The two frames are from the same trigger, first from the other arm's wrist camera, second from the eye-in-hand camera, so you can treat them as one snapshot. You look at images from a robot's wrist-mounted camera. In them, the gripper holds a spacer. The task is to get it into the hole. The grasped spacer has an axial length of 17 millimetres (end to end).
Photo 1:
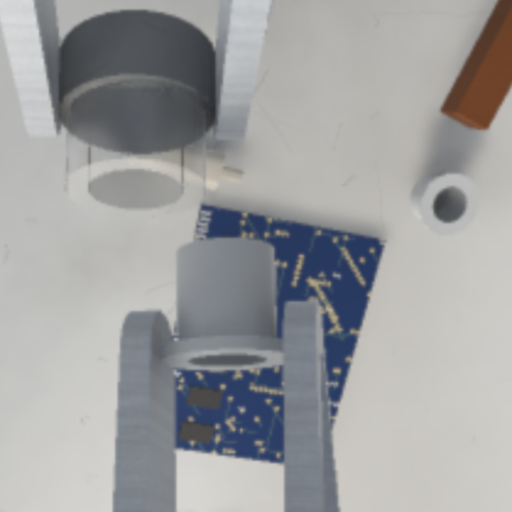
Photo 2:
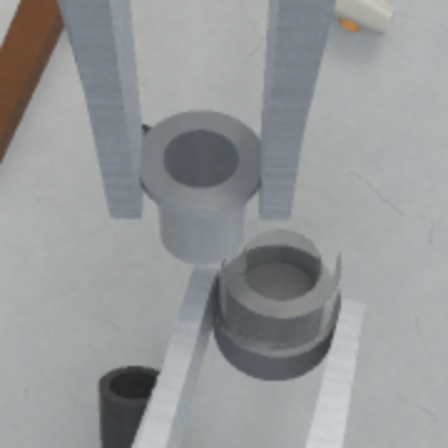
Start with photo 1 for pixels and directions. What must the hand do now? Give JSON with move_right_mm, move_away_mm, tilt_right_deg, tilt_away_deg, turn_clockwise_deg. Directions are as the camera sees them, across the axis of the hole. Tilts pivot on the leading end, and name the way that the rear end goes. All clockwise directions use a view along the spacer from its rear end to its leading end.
{"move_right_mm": -14.3, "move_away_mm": 3.8, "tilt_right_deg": -1, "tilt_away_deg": -5, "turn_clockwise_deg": 0}
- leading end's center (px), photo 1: (225, 251)
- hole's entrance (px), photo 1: (135, 190)
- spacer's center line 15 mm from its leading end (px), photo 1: (227, 346)
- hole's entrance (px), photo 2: (281, 264)
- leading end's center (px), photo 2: (202, 229)
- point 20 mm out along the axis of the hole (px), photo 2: (289, 199)
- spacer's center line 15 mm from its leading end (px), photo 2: (201, 168)
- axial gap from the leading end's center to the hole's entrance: 12 mm
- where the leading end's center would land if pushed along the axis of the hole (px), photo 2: (203, 266)
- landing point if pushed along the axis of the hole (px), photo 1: (224, 180)
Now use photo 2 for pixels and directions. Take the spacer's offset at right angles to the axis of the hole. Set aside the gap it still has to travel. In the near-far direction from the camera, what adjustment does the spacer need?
Move it farther from the camera.
